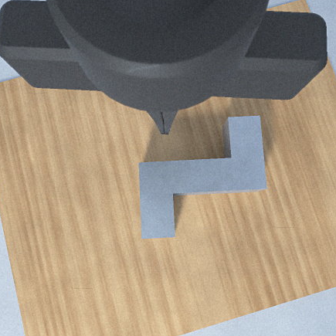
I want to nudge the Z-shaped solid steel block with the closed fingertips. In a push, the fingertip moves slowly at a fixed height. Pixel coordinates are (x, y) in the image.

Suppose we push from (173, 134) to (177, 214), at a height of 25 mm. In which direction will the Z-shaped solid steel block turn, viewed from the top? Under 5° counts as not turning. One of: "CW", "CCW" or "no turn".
CCW
